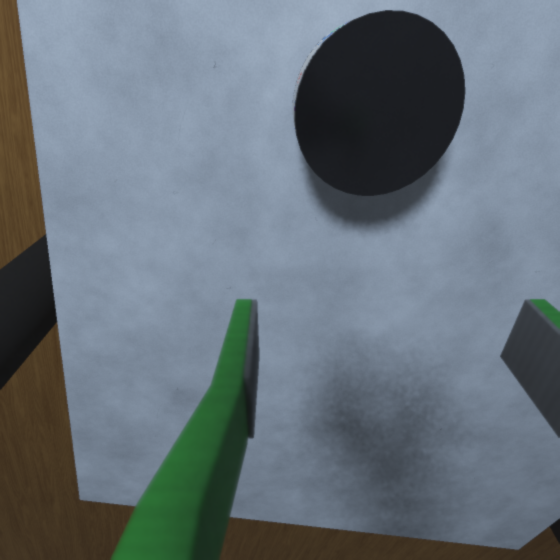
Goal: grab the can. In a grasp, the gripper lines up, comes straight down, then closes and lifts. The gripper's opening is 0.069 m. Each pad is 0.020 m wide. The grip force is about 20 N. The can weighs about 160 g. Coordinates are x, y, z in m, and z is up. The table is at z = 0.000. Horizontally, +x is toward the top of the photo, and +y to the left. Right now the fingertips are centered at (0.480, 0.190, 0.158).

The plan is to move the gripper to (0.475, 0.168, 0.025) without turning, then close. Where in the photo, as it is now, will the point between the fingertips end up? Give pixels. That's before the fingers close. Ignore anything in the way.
(364, 190)

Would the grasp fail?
Yes
